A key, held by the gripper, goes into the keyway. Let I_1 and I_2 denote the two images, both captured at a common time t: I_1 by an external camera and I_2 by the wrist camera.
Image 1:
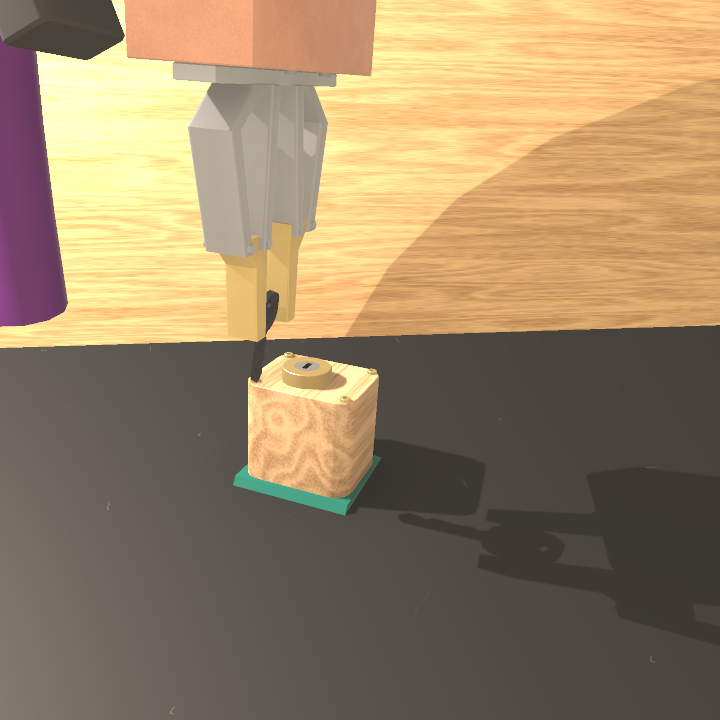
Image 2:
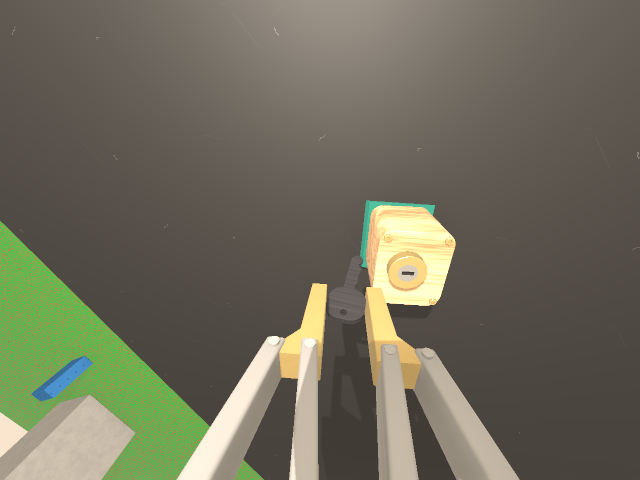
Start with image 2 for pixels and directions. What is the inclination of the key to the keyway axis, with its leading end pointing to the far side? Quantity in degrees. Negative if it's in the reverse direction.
-8
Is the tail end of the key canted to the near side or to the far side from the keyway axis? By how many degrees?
8° to the far side
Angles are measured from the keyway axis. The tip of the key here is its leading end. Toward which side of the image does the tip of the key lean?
Right
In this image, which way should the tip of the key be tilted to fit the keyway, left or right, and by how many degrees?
Left, 16 degrees
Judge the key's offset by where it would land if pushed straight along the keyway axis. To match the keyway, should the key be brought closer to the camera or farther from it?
Farther
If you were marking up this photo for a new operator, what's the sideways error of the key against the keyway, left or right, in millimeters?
Left, 29.5 mm
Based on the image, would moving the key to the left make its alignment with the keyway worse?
Yes
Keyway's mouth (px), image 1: (307,365)
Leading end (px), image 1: (255,380)
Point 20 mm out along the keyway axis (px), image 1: (308,332)
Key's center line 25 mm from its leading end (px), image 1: (260,342)
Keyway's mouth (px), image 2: (407,273)
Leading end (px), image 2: (358,257)
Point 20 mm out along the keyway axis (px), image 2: (415,290)
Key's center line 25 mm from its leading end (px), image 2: (351,283)
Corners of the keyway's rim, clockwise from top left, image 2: (402,271), (414,272), (413,275), (401,274)
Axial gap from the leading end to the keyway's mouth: 2.7 mm
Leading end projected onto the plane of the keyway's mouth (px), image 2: (358,255)
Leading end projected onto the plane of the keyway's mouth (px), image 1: (255,385)
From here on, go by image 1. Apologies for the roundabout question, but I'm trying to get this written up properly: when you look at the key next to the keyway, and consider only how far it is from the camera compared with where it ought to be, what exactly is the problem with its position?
It's too close to the camera
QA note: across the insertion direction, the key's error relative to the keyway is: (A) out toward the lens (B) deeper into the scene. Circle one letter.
A
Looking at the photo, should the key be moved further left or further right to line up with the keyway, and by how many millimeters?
Further right, 27.2 mm
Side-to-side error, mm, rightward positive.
-27.2 mm
